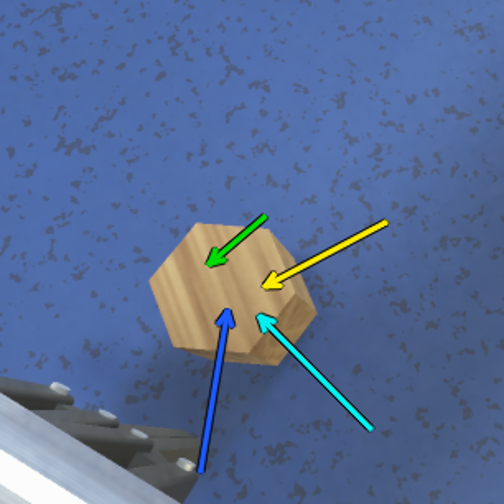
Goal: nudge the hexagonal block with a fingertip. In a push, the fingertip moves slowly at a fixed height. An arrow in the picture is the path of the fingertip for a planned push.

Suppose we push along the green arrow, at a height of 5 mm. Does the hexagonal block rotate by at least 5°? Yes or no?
Yes
